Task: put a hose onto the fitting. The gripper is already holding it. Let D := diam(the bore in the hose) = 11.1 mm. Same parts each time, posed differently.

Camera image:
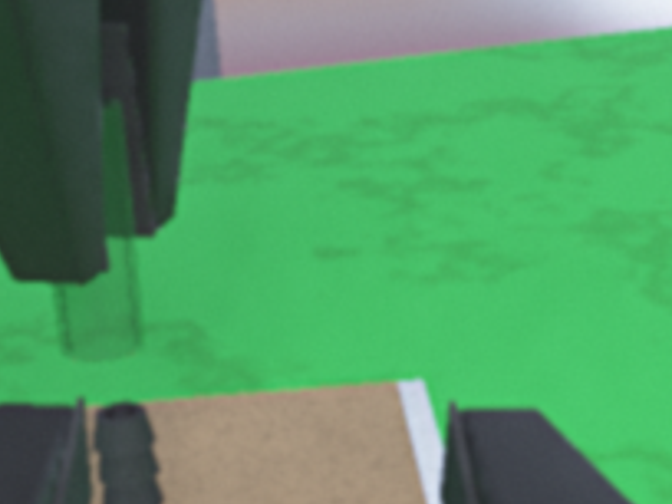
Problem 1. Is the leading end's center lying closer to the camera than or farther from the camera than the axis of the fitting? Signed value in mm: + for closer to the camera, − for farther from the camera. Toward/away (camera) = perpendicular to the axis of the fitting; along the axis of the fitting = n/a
-4.7
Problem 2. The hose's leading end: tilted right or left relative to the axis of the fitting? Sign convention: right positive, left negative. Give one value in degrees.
-2
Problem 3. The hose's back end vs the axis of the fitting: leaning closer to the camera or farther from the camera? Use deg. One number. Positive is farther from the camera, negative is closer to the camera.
3
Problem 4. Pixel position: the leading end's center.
[103, 347]
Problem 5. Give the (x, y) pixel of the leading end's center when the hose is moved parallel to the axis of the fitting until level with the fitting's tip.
[111, 401]
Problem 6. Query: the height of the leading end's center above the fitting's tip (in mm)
9.8

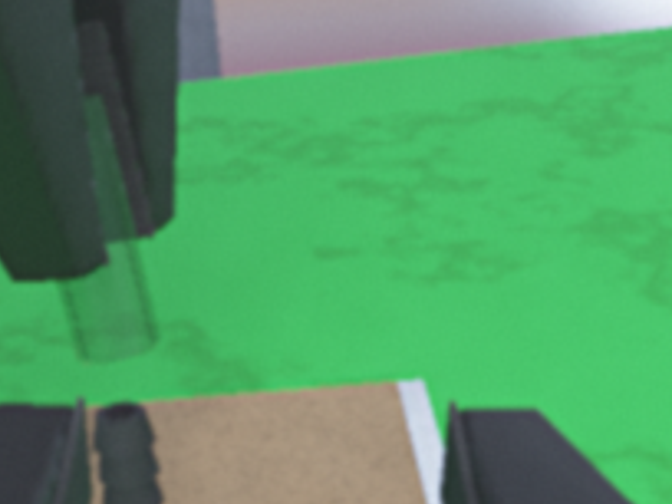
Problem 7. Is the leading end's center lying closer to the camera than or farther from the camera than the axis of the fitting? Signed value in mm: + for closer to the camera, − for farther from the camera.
-0.7
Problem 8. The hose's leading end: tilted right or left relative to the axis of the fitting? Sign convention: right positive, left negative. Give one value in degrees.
6
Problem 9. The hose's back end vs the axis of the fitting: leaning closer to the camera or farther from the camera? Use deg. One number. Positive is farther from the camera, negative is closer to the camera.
7
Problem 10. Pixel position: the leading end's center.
[119, 348]
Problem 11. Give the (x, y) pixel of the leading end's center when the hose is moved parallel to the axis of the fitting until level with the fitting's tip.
[128, 409]
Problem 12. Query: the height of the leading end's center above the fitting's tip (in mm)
10.8

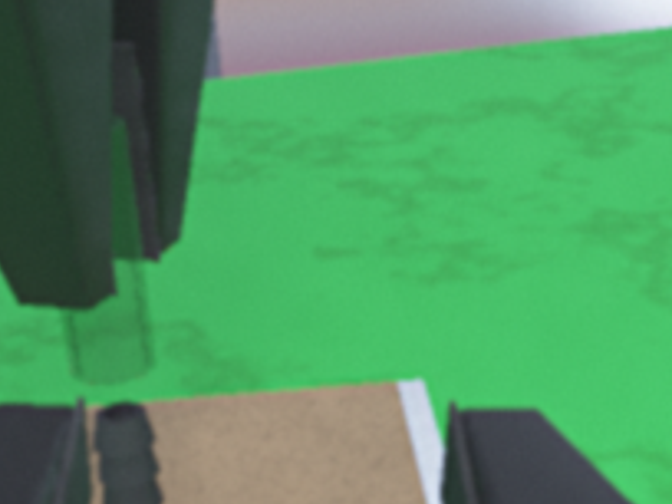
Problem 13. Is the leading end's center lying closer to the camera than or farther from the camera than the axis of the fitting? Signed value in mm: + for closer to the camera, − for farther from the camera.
0.0
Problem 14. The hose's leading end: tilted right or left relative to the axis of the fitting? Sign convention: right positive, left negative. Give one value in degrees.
0
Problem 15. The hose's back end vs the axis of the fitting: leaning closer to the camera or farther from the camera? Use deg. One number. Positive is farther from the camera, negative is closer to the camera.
0
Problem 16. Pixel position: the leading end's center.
[113, 367]
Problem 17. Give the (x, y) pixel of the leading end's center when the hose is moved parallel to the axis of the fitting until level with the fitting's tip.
[119, 412]
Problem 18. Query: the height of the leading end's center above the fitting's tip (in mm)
8.0

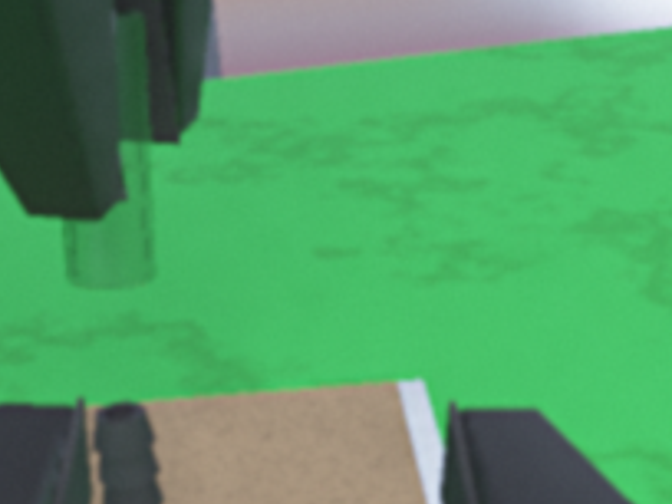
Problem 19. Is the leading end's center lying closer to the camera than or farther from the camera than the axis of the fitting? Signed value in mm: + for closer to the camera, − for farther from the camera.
1.2
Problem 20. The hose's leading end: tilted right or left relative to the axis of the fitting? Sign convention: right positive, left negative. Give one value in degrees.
-4
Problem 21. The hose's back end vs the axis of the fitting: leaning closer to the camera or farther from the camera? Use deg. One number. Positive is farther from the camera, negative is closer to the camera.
4
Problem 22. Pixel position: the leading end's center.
[111, 277]
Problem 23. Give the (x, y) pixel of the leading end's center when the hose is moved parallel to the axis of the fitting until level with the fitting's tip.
[131, 413]
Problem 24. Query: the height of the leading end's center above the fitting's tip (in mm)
23.5

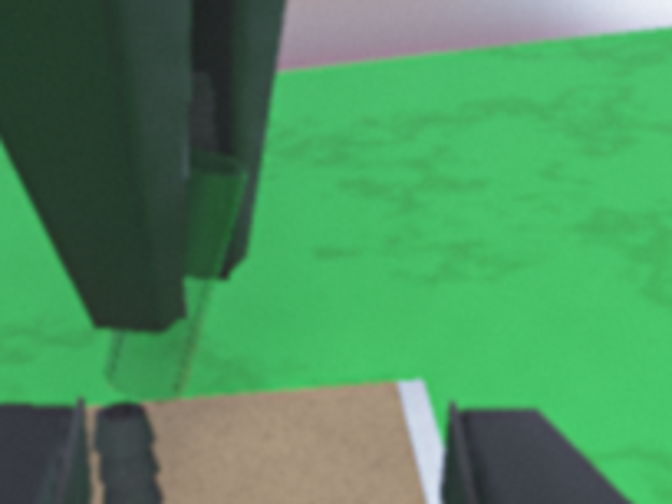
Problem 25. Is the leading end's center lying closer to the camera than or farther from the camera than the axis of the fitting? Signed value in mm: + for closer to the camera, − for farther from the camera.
-4.7
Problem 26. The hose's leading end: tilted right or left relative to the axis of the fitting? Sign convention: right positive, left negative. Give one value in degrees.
-21
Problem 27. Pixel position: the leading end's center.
[143, 382]
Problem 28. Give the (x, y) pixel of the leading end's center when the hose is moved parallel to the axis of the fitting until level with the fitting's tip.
[145, 396]
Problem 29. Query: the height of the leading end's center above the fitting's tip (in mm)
2.5
